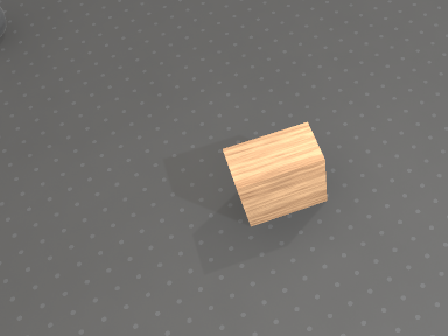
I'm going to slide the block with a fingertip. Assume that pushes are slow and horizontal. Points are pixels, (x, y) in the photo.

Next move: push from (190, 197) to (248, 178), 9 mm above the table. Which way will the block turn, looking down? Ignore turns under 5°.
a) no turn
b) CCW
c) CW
c
